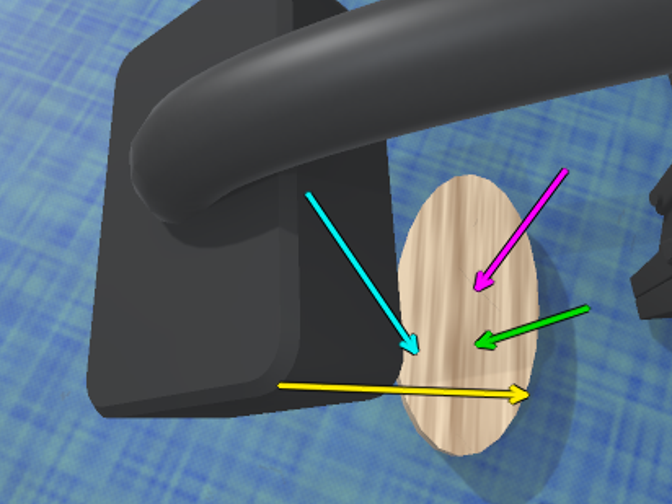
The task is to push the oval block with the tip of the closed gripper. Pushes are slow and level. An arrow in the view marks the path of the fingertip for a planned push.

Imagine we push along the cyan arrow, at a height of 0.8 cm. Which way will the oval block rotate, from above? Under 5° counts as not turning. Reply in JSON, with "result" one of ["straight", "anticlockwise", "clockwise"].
{"result": "anticlockwise"}

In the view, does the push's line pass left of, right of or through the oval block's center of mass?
Left of it

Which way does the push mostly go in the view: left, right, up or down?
down
